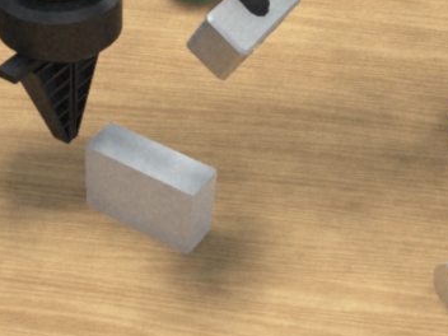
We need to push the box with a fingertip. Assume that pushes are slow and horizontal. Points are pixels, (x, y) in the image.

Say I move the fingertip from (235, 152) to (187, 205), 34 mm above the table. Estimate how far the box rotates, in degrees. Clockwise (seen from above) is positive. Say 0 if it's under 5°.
37
